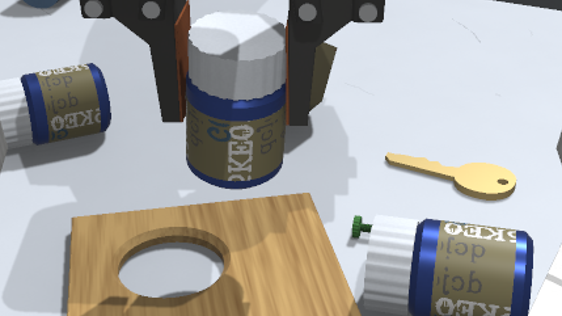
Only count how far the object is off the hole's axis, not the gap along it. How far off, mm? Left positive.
-20 mm
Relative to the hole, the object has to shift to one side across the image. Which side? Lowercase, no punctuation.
left
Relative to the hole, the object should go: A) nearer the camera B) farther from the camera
A
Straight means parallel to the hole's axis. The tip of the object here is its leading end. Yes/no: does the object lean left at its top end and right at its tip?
no
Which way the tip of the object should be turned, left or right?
It should be turned to the right.
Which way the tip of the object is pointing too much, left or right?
It points too much to the left.
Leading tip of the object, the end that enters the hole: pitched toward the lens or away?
Away
